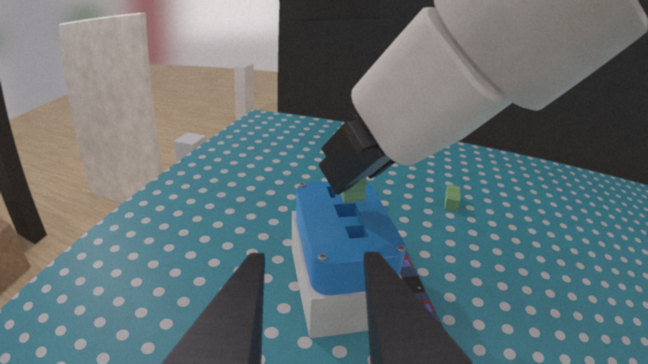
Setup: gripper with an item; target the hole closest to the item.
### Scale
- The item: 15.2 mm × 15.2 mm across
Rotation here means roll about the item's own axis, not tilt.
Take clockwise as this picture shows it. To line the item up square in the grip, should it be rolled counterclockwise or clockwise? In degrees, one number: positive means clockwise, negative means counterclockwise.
-31.8

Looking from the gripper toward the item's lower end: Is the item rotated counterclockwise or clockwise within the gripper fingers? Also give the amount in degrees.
31.8° clockwise
